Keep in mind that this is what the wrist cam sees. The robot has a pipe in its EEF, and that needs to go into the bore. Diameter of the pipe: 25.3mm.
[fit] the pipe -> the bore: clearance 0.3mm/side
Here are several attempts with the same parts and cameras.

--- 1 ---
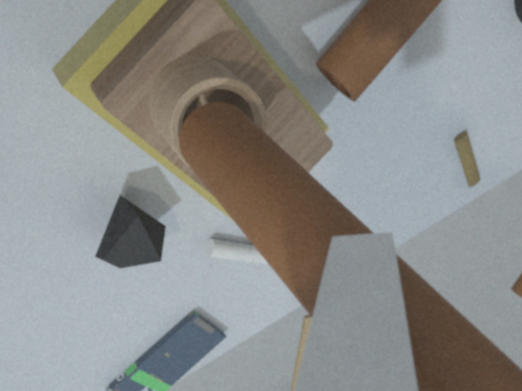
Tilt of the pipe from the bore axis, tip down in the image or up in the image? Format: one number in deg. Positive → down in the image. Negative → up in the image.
-2.3
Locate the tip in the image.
(216, 139)
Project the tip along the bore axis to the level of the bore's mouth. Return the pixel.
(210, 133)

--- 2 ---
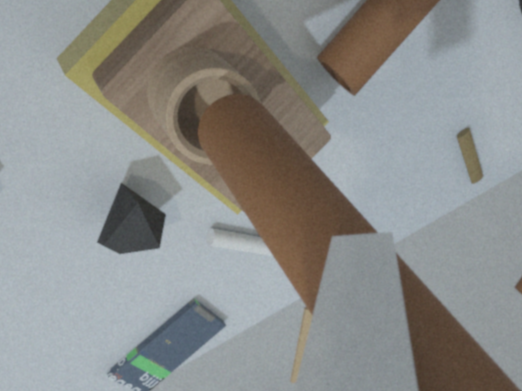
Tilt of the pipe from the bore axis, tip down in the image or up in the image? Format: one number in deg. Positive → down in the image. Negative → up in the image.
-2.9
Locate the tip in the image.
(235, 130)
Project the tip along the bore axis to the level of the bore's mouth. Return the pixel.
(223, 117)
